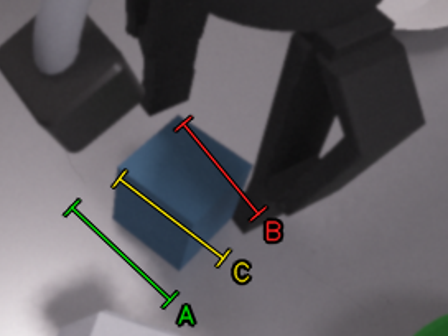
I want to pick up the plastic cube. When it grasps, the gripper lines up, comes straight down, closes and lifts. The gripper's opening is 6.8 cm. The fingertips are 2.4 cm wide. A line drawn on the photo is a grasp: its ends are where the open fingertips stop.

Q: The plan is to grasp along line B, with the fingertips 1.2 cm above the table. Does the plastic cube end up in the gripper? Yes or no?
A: No
